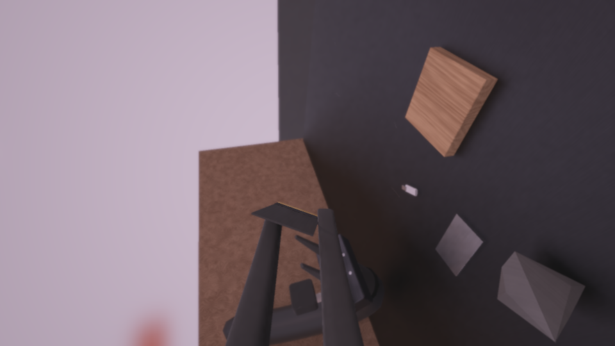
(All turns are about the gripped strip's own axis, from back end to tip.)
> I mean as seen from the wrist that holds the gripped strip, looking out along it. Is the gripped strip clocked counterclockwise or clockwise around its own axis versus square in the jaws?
clockwise

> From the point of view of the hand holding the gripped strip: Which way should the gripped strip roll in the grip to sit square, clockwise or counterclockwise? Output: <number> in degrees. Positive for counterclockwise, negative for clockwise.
19
